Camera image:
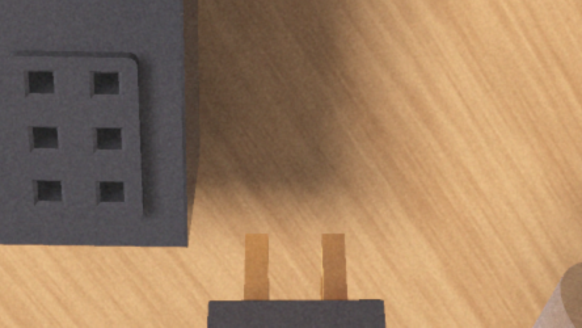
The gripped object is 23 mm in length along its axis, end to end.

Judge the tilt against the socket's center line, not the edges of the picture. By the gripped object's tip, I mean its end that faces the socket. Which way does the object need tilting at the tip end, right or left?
Right
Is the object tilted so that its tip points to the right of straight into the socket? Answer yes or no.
no
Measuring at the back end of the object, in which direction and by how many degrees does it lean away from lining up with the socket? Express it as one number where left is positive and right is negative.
-3°
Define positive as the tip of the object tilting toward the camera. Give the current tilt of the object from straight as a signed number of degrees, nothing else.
17
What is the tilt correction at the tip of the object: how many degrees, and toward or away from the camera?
17° away from the camera
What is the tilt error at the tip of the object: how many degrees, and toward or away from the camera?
17° toward the camera
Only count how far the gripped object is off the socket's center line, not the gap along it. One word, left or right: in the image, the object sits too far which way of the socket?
right
